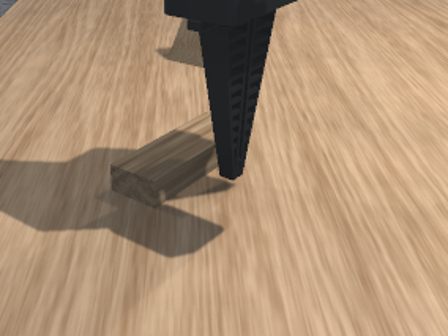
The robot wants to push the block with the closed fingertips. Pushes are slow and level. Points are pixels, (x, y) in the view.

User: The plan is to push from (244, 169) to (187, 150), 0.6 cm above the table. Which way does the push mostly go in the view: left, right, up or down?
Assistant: left

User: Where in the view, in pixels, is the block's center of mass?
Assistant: (183, 155)

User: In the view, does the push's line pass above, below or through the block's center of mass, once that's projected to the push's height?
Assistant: Above it

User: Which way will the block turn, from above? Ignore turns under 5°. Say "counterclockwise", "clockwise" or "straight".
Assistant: counterclockwise
